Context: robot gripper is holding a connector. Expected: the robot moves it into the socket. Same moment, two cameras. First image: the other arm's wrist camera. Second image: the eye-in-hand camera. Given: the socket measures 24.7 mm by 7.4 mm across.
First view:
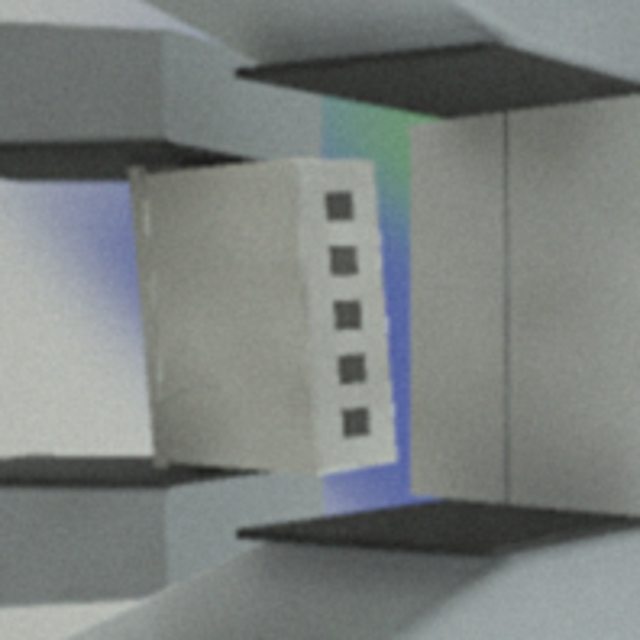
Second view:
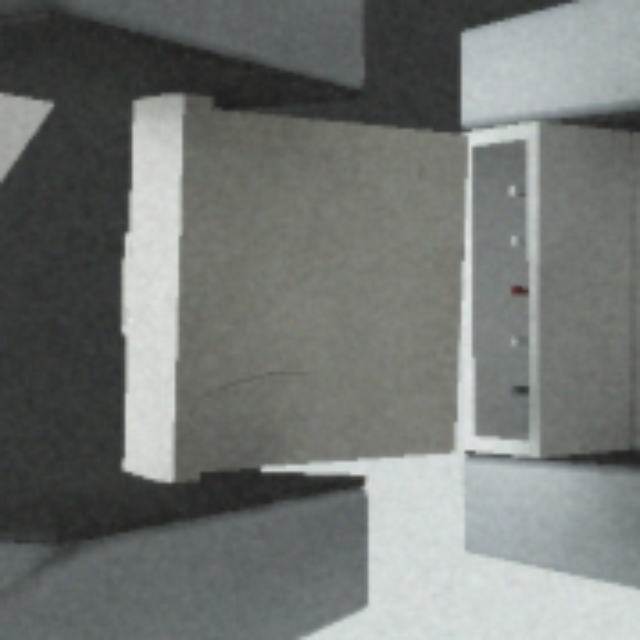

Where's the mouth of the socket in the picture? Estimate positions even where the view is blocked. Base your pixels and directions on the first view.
(467, 311)
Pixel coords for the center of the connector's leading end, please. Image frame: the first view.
(348, 315)
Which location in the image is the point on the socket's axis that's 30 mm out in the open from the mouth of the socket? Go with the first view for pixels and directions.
(245, 315)
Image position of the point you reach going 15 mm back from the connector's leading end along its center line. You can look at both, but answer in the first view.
(240, 316)
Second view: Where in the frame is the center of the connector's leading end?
(438, 292)
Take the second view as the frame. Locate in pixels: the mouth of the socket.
(499, 290)
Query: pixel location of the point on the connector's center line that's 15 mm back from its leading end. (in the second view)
(266, 290)
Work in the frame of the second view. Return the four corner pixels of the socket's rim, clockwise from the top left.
(471, 146), (527, 138), (529, 441), (473, 436)
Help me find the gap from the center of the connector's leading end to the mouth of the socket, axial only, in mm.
9.2
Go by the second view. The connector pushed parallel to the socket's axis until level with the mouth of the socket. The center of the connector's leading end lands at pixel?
(529, 293)
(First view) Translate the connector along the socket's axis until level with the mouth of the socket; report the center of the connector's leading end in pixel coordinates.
(423, 313)
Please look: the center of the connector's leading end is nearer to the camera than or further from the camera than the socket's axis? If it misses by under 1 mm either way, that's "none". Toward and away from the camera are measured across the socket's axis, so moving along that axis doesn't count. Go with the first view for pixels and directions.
nearer
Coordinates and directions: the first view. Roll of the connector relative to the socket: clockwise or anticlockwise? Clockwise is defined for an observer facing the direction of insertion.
clockwise
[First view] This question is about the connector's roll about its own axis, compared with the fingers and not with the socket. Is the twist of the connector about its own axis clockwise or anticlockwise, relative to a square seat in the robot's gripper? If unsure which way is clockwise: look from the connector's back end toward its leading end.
clockwise
